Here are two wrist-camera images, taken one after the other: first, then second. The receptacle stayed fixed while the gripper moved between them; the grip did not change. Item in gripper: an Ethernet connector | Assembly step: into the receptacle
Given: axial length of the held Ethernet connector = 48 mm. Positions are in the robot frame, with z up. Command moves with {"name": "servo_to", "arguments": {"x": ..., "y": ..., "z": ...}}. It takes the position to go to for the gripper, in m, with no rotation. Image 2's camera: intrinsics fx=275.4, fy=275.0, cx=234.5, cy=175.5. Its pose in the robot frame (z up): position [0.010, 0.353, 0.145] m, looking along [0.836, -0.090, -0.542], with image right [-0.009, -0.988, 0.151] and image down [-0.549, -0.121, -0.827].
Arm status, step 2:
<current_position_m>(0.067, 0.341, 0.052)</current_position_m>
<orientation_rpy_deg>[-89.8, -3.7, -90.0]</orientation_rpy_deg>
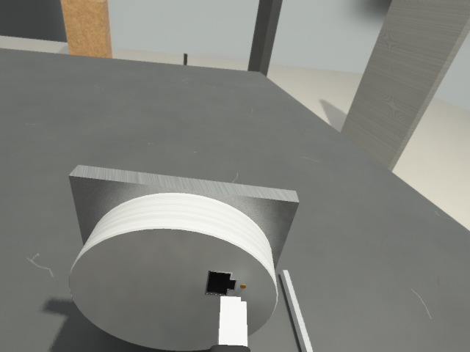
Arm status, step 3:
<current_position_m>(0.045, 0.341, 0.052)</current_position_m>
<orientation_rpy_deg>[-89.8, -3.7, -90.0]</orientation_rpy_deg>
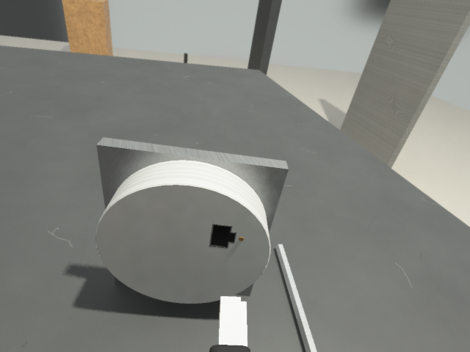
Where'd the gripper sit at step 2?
(0.067, 0.341, 0.052)
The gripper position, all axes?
(0.045, 0.341, 0.052)
